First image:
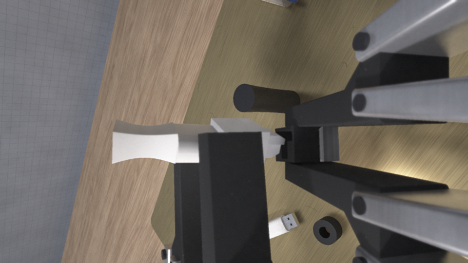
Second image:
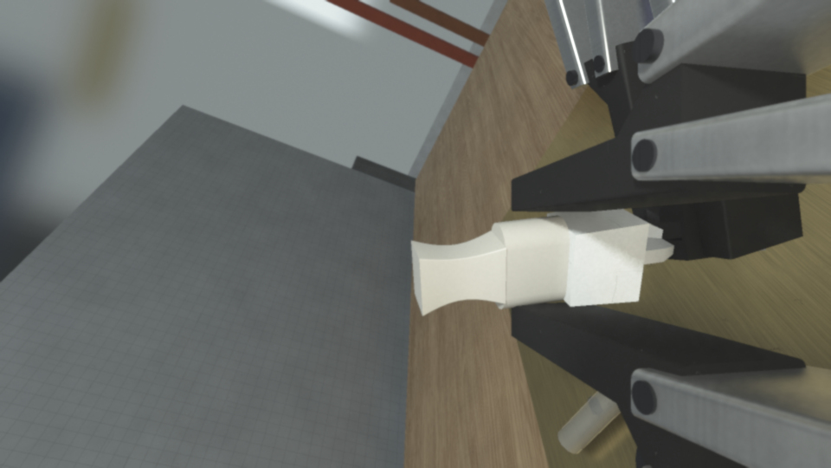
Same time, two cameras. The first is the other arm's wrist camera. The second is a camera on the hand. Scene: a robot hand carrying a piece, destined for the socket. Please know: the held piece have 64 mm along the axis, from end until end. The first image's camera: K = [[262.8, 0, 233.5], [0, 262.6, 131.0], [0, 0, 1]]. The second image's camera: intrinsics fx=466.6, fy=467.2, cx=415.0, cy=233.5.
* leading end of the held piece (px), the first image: (279, 144)
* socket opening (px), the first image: (284, 144)
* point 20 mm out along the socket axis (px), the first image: (239, 144)
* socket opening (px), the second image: (664, 231)
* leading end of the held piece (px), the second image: (663, 244)
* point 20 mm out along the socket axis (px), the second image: (592, 239)
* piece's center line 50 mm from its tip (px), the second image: (475, 269)
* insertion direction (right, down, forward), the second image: [0.98, -0.11, 0.17]
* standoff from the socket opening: 0.3 mm
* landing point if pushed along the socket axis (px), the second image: (665, 244)
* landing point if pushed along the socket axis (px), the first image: (279, 144)
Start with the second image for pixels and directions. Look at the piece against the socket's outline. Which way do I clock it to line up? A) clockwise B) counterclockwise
B
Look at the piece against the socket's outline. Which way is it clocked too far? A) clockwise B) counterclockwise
A
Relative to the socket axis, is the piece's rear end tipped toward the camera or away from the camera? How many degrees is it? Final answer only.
away, 2°
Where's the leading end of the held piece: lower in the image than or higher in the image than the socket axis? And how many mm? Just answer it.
lower, 3.4 mm
